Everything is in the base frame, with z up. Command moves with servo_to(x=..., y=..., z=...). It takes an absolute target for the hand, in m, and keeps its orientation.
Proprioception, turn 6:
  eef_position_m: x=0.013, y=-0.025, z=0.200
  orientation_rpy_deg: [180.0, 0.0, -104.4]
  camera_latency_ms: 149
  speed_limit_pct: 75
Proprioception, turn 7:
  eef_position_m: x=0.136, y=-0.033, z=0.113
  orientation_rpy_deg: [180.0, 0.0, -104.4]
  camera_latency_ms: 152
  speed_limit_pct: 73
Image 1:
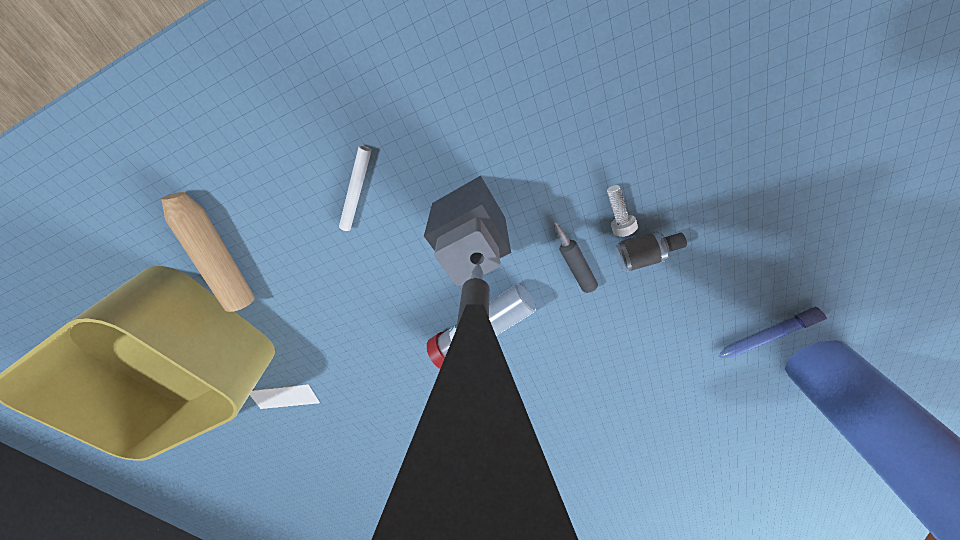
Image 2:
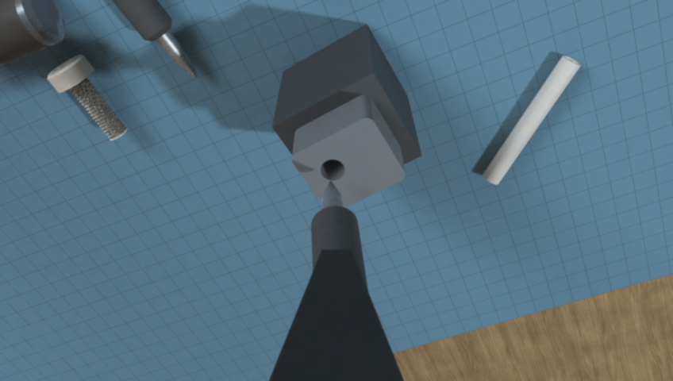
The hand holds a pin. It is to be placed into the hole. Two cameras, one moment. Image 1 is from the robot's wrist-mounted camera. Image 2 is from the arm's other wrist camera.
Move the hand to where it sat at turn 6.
servo_to(x=0.013, y=-0.025, z=0.200)
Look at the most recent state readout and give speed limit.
73%
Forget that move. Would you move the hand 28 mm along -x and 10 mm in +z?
servo_to(x=0.108, y=-0.033, z=0.123)
